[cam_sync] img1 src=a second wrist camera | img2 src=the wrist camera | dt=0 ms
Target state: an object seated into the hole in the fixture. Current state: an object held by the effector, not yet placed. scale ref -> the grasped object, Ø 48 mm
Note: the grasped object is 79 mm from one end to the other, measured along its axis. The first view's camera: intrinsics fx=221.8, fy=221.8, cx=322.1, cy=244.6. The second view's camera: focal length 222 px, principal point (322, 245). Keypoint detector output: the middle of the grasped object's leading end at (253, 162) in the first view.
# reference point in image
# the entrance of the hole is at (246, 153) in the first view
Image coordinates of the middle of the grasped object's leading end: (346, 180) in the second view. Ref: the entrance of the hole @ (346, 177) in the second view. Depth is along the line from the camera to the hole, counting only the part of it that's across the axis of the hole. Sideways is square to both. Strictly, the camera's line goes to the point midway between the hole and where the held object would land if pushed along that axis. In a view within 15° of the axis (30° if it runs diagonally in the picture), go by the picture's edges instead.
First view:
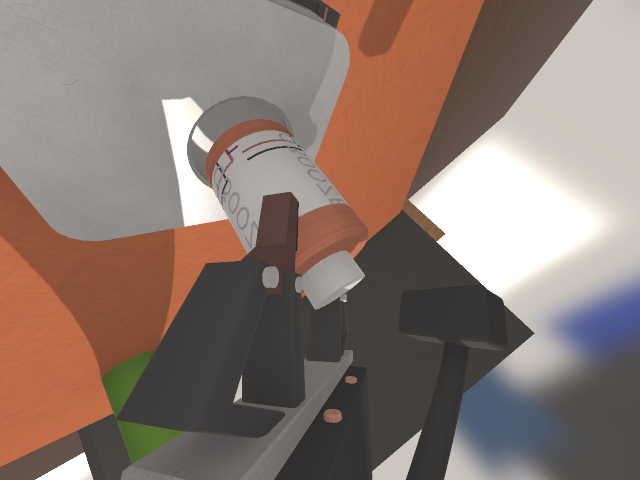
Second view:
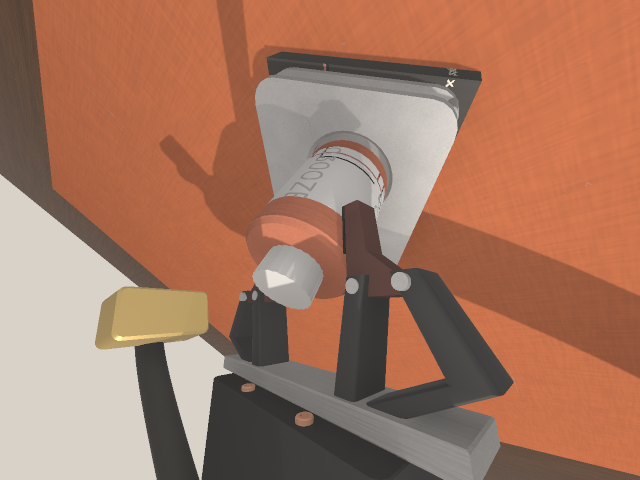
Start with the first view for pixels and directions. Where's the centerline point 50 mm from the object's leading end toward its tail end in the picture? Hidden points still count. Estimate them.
(303, 236)

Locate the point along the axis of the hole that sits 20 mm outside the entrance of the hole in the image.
(263, 179)

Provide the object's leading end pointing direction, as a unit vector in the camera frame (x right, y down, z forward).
[-0.54, -0.78, 0.33]

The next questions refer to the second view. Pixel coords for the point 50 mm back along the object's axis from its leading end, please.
(312, 237)

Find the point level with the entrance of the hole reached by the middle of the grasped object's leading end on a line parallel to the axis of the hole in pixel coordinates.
(349, 175)

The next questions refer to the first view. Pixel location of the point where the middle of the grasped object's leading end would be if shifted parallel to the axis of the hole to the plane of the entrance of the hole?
(249, 156)

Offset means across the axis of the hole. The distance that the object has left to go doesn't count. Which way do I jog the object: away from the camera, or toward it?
toward

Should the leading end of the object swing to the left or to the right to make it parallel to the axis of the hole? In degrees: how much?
Right, 1°

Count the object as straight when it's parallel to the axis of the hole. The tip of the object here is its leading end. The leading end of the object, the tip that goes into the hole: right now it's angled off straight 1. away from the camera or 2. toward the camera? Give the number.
2

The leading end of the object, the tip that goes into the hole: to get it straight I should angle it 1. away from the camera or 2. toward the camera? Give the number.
1

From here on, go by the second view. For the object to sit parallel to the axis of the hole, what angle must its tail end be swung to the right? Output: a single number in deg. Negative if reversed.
-1
